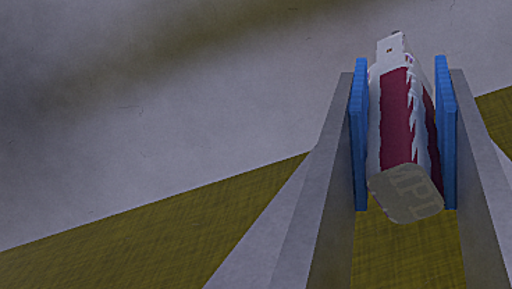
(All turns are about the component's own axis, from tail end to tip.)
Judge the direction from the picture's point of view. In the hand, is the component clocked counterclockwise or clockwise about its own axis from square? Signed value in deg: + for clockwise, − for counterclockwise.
-25
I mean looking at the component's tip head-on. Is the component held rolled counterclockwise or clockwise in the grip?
Clockwise
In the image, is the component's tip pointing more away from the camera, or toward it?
Away
